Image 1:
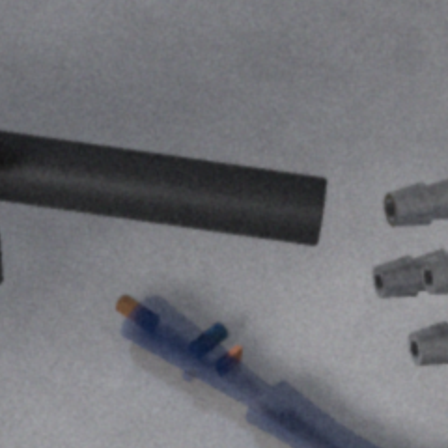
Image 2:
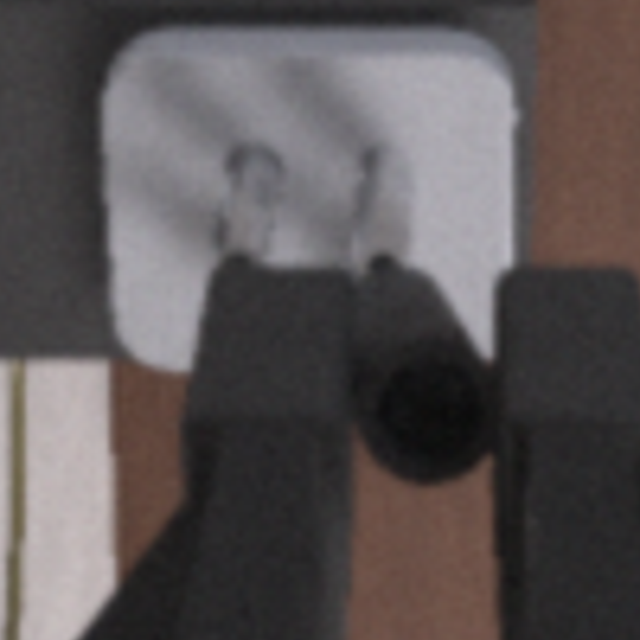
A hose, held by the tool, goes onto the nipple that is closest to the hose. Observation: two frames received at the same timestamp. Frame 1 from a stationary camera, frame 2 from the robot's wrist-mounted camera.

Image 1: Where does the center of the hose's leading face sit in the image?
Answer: [322, 212]

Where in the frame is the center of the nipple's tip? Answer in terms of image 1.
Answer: [390, 210]

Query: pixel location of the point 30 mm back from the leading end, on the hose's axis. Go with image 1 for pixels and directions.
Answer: [72, 176]

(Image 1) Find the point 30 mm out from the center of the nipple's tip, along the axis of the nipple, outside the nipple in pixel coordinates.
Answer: [152, 254]

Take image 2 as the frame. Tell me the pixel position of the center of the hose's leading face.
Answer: [396, 314]

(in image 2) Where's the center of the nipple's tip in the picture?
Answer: [382, 266]

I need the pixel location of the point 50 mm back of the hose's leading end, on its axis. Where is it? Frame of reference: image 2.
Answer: [426, 401]

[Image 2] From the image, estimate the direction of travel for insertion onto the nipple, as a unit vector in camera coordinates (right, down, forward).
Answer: [0.02, -0.39, 0.92]

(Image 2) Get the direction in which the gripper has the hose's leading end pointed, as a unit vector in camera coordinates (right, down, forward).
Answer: [-0.03, 0.01, 1.00]

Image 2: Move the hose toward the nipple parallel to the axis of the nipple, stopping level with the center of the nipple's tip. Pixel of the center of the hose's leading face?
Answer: [397, 262]

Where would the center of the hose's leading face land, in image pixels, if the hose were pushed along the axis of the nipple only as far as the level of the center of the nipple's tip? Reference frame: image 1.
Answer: [390, 199]

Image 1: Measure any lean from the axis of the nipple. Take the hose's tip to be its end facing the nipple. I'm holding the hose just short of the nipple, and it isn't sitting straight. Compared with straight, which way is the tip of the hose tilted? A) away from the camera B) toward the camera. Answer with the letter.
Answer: B

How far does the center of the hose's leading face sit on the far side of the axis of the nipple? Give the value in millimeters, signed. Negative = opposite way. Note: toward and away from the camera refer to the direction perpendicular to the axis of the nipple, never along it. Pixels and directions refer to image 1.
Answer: -0.6

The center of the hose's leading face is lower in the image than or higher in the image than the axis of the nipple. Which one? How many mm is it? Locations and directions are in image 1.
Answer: Higher, 1.2 mm

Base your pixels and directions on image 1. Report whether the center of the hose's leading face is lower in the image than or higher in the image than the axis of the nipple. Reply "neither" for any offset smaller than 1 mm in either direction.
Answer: Higher

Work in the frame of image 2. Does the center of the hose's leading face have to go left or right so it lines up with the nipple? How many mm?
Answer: Left, 1.3 mm

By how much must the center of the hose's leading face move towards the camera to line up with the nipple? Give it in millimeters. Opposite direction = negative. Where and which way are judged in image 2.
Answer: -0.4
